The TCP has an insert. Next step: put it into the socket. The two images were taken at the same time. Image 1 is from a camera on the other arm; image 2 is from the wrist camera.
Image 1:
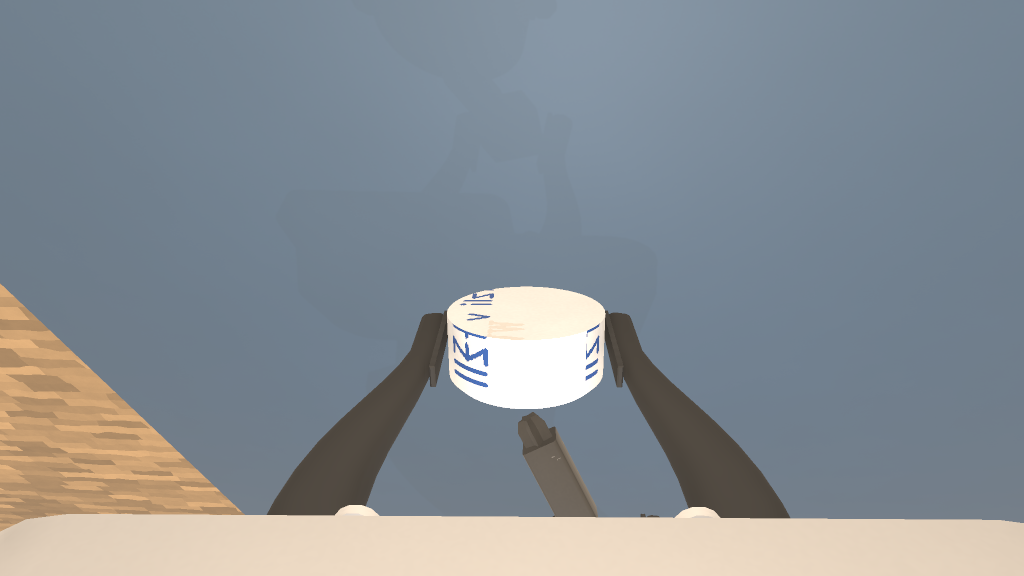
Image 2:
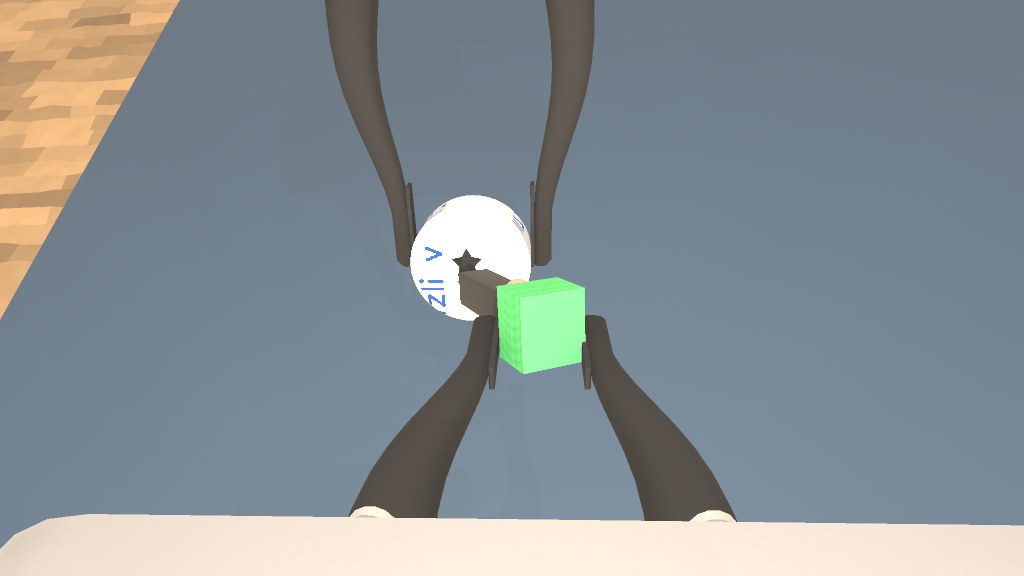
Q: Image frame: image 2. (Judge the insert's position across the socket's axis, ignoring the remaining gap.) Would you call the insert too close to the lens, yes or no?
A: No
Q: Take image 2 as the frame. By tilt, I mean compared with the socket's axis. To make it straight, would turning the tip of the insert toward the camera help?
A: Yes
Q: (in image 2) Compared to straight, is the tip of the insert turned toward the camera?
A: No
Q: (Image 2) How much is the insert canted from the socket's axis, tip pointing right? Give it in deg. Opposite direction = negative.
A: -22
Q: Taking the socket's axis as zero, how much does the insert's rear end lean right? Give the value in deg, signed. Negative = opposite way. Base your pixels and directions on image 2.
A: 22
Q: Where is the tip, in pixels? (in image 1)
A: (527, 417)
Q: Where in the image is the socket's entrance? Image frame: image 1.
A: (522, 378)
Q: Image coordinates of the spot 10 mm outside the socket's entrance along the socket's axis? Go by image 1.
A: (522, 416)
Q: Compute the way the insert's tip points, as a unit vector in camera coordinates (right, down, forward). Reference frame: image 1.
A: [-0.45, -0.88, -0.13]
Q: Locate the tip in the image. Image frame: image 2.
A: (466, 282)
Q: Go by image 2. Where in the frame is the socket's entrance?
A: (466, 263)
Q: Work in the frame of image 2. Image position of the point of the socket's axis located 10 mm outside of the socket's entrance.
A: (463, 275)
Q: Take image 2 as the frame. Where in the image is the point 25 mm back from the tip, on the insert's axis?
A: (501, 301)
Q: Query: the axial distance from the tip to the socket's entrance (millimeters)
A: 11.2
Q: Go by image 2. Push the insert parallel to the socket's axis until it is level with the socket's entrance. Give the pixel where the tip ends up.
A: (470, 268)
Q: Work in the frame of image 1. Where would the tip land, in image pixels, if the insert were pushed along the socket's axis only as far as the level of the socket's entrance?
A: (527, 375)
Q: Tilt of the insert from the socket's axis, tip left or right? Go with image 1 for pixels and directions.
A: left
